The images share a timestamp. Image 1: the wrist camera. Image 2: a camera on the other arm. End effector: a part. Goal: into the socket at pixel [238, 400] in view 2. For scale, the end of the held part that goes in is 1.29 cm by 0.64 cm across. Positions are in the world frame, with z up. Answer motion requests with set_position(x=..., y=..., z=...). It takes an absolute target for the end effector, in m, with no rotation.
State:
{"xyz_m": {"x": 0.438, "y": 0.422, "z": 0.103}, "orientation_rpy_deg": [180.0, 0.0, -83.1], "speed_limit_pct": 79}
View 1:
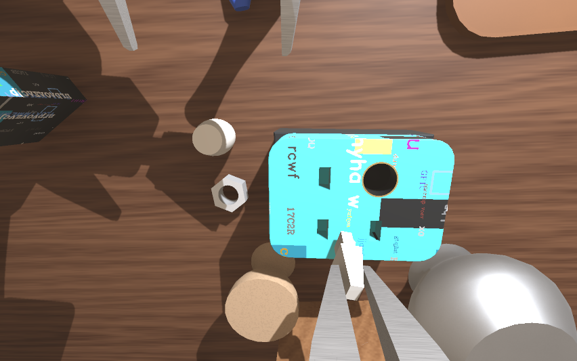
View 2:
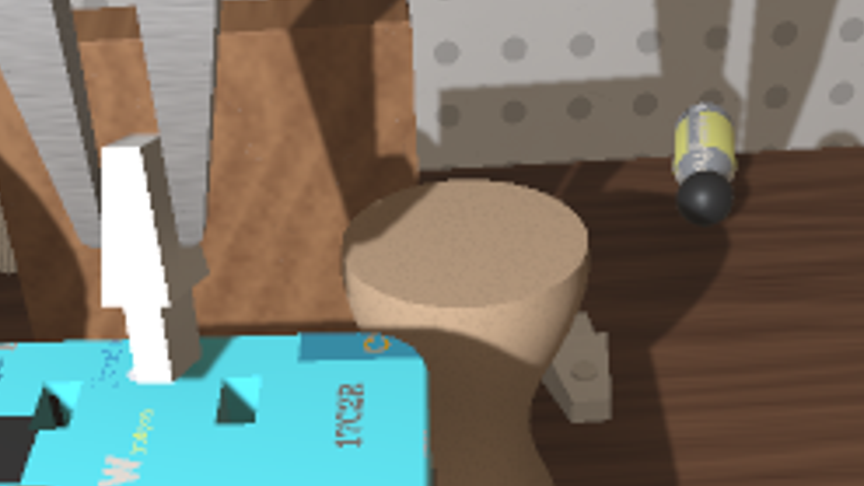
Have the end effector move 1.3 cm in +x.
set_position(x=0.451, y=0.422, z=0.103)
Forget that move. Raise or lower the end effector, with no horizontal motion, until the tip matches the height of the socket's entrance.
set_position(x=0.438, y=0.422, z=0.100)
